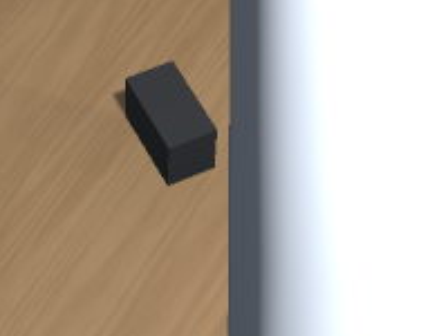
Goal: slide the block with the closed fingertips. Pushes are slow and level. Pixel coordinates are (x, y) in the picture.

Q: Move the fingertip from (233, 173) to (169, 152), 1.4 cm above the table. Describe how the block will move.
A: It slides, and turns clockwise by about 20° (seen from above).
